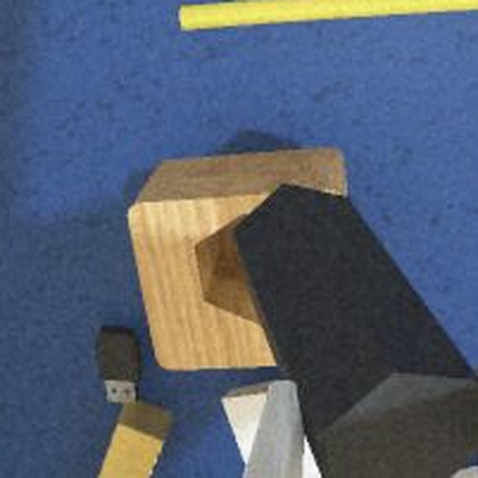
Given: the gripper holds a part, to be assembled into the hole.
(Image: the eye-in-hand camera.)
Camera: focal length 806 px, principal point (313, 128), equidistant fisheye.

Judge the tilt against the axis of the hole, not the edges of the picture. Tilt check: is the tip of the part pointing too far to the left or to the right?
left
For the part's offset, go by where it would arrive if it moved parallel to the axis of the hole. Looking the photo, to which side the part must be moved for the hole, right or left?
Left
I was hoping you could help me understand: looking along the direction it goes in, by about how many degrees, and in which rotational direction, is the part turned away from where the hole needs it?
5.3° counterclockwise
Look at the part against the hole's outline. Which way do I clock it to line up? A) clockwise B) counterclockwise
A
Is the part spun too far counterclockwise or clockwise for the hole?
Counterclockwise
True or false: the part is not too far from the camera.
True
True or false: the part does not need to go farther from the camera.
False
